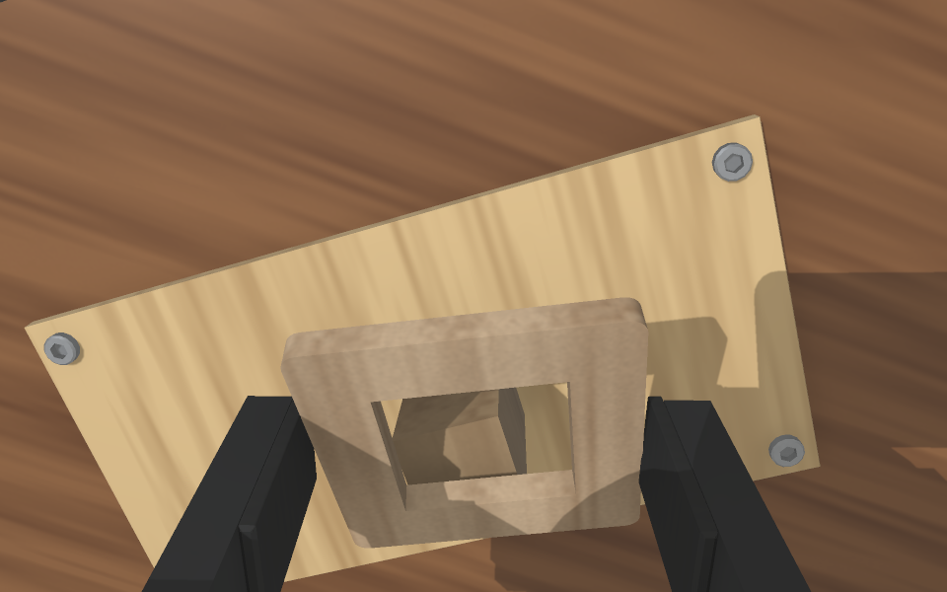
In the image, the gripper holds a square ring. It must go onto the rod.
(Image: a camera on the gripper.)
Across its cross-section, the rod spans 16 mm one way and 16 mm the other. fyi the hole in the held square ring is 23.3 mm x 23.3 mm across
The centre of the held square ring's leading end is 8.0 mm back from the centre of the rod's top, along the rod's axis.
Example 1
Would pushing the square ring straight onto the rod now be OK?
No. Swing the square ring's back end 5.7° left and 20.7° toward the camera, pivoting on its leading end. Twist it 10.1° counterclockwise, as seen from its back end. Shift the square ring 13.3 mm away from the camera. Then push it straight on.
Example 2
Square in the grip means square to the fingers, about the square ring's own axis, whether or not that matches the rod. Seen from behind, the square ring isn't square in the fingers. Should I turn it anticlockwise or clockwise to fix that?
clockwise
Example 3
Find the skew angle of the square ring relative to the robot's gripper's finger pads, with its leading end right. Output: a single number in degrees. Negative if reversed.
-2.4
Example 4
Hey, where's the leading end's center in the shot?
(479, 425)
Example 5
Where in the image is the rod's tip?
(460, 475)
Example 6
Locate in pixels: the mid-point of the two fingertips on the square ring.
(477, 437)
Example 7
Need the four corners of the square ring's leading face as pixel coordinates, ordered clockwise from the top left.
(281, 332), (641, 293), (633, 498), (359, 523)
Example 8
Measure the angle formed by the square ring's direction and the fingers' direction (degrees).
18.8°
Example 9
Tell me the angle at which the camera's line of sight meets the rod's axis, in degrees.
34.5°
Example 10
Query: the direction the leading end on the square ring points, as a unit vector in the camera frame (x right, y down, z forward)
[-0.02, -0.66, 0.75]
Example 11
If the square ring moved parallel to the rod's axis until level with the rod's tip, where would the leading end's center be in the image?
(481, 396)
